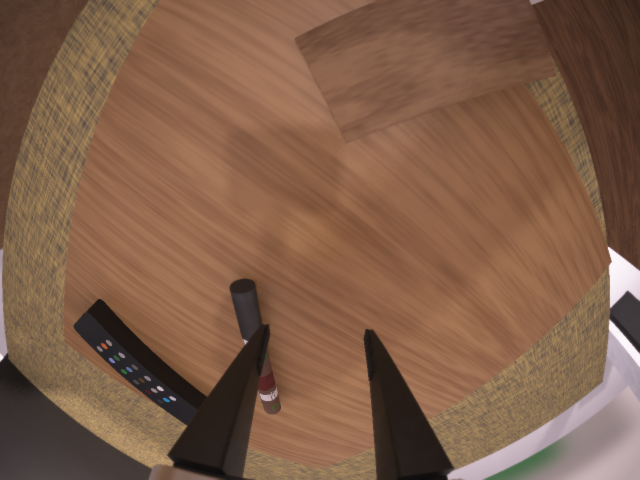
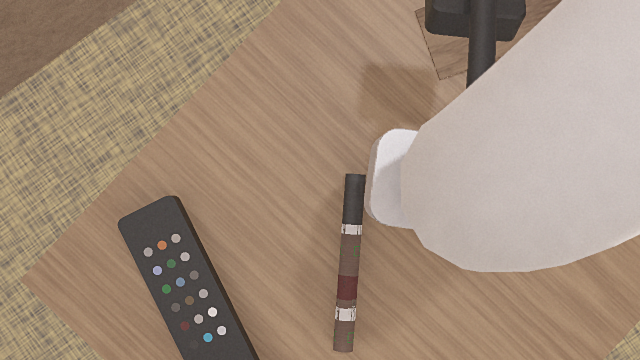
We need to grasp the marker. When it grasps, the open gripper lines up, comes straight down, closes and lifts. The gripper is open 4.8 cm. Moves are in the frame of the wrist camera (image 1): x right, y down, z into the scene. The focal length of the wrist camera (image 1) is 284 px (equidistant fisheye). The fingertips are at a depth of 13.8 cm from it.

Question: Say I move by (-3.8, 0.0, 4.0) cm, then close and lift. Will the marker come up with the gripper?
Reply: Yes.
